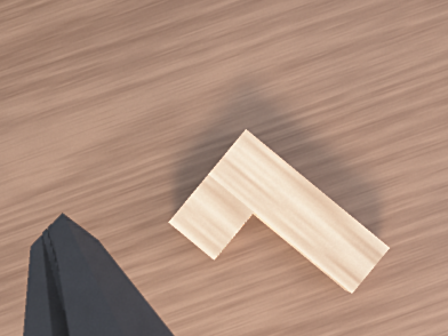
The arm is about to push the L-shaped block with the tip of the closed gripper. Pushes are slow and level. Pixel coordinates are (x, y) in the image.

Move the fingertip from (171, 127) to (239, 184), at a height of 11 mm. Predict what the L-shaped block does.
It slides along with almost no turn.
